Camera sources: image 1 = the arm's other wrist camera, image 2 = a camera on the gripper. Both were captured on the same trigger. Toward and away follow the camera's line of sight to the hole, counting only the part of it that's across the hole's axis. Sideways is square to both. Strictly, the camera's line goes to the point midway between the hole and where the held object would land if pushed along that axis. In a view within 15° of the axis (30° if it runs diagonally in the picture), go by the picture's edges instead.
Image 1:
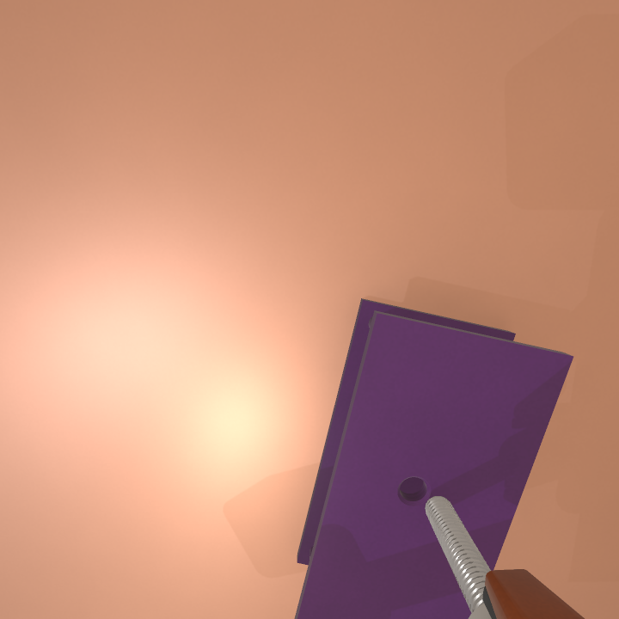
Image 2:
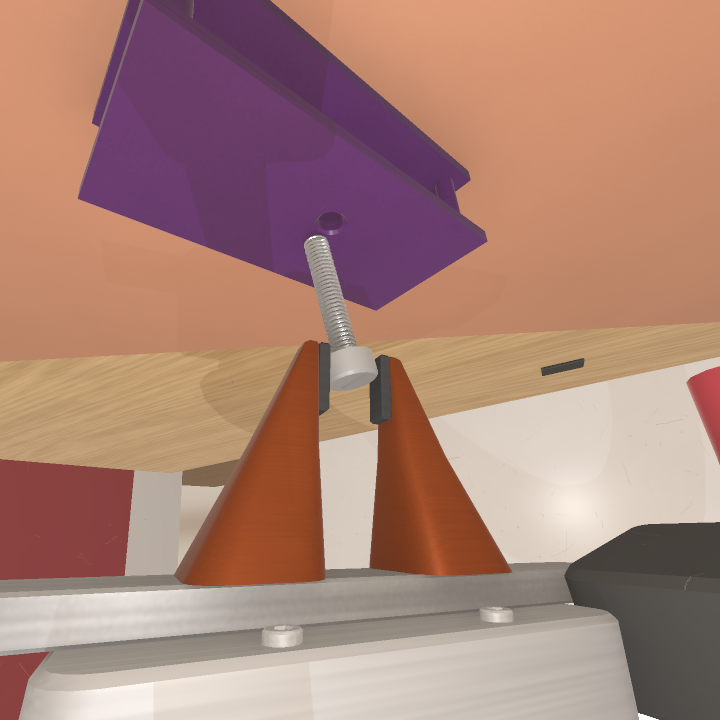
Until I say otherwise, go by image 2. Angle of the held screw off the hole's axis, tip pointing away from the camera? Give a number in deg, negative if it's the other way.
-1.4
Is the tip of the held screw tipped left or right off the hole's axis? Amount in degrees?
Left, 8.4°
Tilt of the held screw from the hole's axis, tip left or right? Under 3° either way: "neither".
Left
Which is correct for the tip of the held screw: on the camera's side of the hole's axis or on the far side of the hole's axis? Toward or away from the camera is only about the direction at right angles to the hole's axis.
Far side
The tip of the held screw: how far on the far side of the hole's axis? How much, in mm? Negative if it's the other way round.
3.1
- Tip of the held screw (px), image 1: [438, 508]
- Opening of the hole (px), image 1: [414, 491]
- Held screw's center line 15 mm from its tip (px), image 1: [463, 556]
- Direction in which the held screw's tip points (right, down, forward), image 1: [0.08, -0.04, 1.00]
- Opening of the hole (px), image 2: [331, 223]
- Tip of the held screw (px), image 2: [315, 242]
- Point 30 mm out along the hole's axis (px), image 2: [343, 338]
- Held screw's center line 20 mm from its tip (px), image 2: [334, 315]
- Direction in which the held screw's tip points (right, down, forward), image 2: [-0.24, -0.91, 0.33]
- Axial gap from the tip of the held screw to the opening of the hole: 2.6 mm
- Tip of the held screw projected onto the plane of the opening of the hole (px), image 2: [315, 234]
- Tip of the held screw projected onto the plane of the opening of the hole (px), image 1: [434, 499]
